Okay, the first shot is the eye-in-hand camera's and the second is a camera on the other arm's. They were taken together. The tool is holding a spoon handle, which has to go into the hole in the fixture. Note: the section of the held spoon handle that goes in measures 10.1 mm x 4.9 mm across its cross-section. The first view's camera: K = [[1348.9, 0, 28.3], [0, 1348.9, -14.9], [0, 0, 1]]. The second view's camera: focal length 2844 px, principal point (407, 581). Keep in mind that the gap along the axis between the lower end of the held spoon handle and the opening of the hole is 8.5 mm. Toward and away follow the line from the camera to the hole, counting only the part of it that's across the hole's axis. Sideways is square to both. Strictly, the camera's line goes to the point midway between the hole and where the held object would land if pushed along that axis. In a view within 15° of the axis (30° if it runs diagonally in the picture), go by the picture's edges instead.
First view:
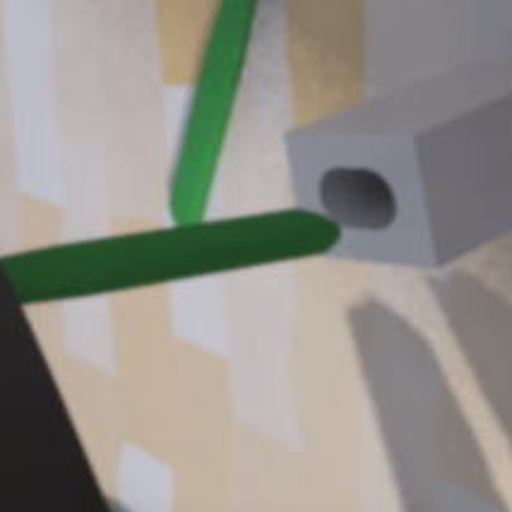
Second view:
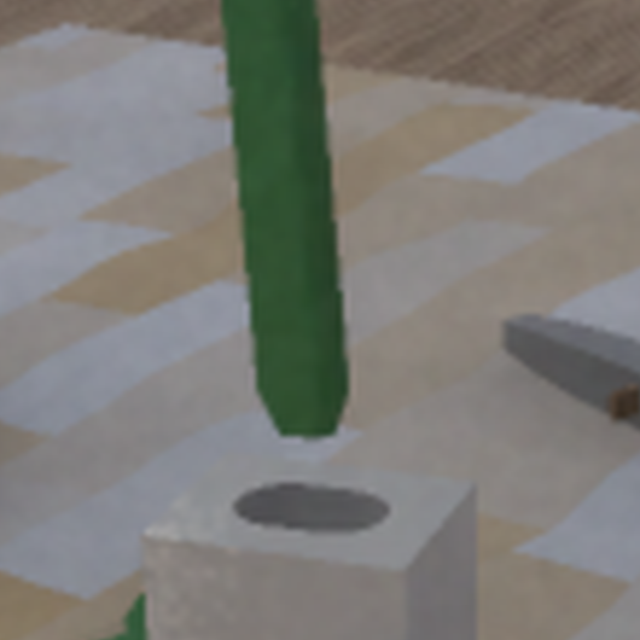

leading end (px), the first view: (328, 227)
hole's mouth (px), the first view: (356, 198)
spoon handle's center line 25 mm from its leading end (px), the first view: (199, 249)
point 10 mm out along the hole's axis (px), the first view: (316, 217)
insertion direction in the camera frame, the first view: [0.77, -0.19, 0.61]
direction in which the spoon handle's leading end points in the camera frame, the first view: [0.86, -0.03, 0.51]
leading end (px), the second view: (307, 433)
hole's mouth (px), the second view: (311, 508)
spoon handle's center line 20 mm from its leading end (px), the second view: (287, 219)
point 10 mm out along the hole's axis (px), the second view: (307, 410)
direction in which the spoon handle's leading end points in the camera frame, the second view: [0.08, 0.97, 0.25]
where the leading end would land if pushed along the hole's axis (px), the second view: (310, 517)
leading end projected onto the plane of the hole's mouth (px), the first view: (362, 211)
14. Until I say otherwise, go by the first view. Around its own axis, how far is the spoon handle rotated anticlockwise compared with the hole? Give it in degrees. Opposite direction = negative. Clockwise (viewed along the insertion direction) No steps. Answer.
-21
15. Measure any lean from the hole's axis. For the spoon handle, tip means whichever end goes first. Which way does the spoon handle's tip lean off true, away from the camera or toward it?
Toward
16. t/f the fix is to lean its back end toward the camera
true
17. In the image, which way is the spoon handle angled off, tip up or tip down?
Tip down
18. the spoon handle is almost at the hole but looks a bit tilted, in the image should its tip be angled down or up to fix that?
its tip should be angled up.
